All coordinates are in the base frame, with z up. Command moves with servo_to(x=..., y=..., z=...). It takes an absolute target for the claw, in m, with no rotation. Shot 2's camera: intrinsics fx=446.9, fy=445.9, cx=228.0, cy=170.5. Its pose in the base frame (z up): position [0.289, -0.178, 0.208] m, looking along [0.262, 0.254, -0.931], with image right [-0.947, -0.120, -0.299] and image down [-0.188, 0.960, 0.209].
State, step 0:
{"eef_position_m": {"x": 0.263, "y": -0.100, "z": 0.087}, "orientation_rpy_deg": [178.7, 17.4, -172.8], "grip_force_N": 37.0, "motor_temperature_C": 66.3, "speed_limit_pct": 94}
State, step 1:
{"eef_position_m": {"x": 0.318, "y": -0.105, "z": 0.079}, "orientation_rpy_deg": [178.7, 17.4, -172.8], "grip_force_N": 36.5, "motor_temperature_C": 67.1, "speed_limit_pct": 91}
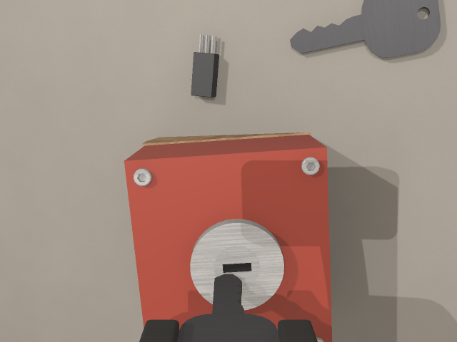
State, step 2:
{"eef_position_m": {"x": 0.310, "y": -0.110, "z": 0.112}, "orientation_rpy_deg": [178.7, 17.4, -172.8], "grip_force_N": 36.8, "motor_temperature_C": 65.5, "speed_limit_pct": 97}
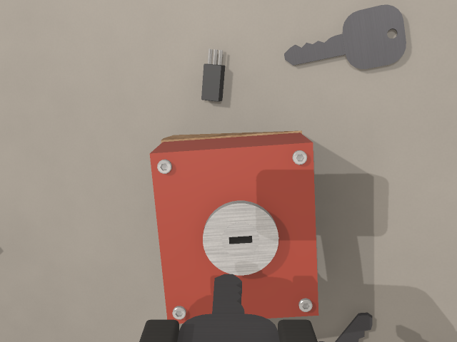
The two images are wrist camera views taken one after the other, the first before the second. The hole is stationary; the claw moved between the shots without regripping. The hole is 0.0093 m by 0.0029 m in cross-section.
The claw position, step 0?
{"x": 0.263, "y": -0.100, "z": 0.087}
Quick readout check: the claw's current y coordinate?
-0.110
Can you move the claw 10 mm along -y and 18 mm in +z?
servo_to(x=0.310, y=-0.120, z=0.130)
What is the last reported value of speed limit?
97%
